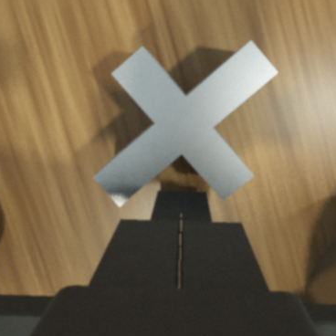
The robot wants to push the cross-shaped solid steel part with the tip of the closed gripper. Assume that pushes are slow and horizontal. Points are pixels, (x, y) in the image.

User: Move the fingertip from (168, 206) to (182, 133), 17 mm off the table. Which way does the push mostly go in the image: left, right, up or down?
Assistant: up

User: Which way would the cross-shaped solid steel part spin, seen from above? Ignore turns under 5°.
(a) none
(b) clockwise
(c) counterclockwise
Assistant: a
